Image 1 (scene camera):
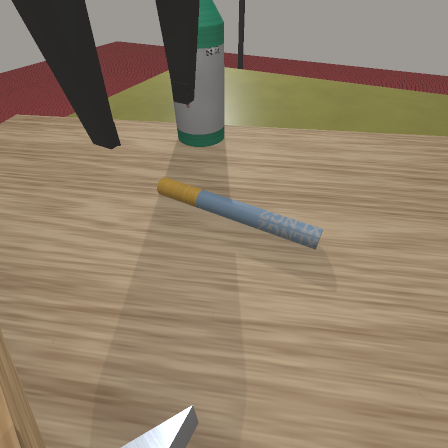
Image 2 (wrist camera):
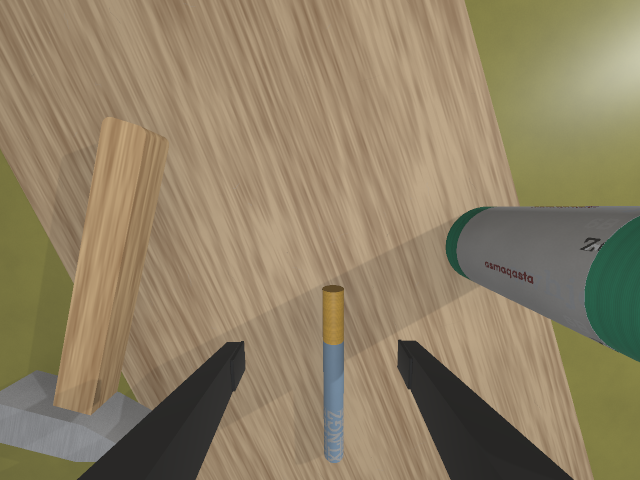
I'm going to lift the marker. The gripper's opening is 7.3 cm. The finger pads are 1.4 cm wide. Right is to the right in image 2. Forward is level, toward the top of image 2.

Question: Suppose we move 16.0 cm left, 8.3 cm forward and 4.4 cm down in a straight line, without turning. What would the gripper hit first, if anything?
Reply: Nothing
